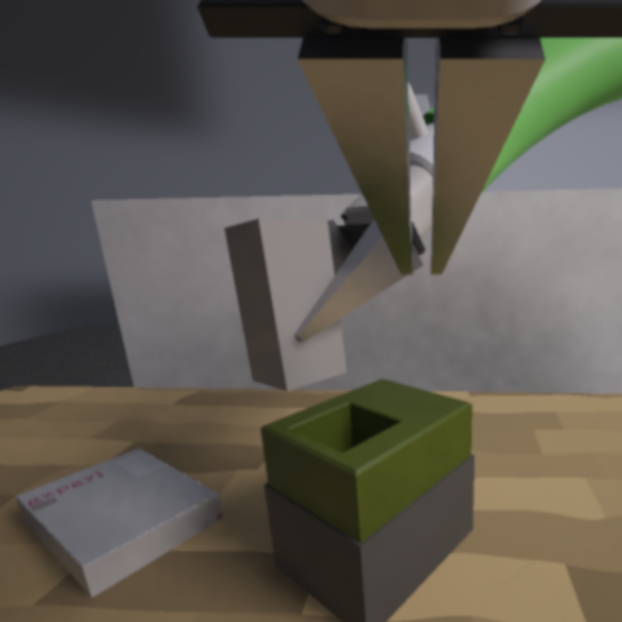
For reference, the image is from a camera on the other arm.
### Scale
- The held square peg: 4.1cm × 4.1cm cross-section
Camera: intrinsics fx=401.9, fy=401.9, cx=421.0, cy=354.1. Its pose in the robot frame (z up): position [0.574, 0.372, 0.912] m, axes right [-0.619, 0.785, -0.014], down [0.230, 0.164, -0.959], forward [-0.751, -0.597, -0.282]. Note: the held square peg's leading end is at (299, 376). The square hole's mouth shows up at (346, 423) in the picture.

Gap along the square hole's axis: 18.2 mm
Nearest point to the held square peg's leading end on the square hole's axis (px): (344, 393)
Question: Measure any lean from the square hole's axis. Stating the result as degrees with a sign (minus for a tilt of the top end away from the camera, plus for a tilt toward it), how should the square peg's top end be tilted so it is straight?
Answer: +4.0°
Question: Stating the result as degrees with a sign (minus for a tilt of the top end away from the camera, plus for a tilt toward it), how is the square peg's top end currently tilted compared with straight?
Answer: -4.0°
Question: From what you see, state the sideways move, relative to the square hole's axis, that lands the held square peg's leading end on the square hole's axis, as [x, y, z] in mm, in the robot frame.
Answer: [2.5, 43.9, 0.0]
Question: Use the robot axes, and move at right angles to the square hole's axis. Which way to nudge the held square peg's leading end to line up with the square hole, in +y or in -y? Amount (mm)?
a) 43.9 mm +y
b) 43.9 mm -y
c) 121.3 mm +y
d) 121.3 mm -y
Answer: a
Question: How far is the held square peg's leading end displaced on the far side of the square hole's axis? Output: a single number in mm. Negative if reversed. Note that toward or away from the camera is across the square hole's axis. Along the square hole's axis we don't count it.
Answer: 36.8
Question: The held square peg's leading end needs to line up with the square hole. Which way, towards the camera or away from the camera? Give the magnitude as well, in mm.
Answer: Towards, 36.8 mm
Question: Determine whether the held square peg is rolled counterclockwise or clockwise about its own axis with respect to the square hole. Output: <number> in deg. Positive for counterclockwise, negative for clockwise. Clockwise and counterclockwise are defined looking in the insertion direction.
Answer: -3.3
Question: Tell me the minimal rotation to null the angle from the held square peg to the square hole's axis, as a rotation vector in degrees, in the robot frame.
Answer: [-5, 0, 0]
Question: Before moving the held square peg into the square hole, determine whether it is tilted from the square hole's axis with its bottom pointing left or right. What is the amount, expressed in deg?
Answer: Right, 2.9 deg
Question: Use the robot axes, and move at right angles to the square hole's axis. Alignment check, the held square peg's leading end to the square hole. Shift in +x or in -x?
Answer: +x
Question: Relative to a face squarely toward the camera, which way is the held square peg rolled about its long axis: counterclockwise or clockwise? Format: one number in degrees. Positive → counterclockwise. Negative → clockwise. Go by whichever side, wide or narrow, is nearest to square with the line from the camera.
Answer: 29.6
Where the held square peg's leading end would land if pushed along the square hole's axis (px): (302, 403)
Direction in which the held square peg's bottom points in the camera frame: [0.08, 0.97, 0.23]
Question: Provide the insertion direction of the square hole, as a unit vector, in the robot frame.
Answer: [0.00, 0.00, -1.00]
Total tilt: 4.9 deg
